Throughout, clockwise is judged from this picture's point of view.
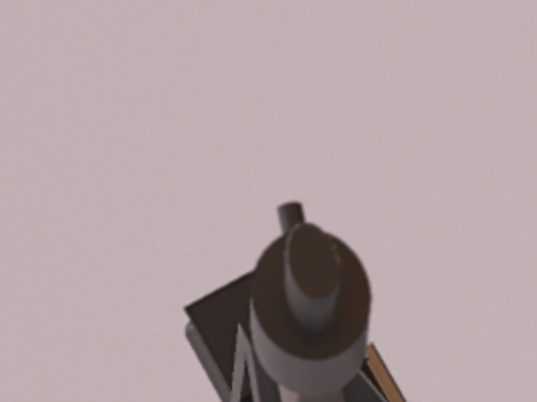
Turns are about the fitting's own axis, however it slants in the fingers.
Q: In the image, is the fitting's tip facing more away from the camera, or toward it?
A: toward

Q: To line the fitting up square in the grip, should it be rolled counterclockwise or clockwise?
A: counterclockwise
